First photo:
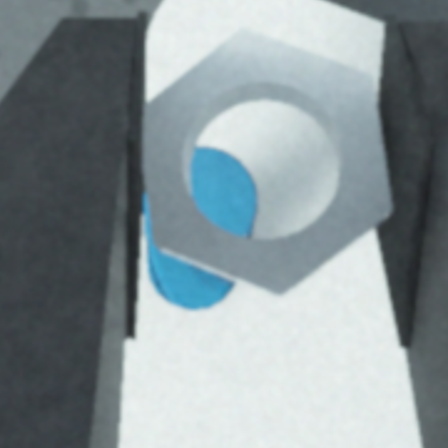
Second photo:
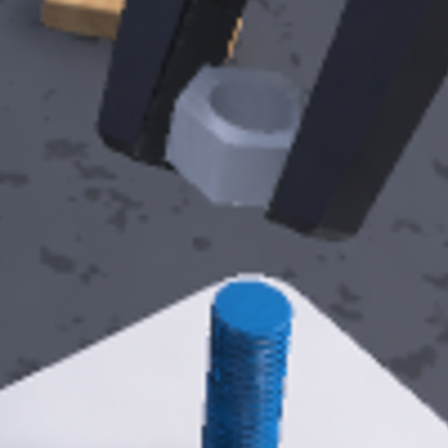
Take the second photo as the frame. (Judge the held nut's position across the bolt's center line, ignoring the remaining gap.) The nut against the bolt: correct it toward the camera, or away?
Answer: toward the camera
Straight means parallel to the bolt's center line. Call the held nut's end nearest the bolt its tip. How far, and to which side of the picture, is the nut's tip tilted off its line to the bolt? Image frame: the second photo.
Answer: 6.8° to the left
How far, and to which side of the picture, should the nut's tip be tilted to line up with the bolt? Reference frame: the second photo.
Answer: 6.8° to the right
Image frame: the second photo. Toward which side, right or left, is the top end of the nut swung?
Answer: right
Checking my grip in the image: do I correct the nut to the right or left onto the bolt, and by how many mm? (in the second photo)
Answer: Right, 3 mm
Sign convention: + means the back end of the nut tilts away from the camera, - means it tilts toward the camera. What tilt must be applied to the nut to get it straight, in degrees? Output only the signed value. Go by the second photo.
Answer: -4.8
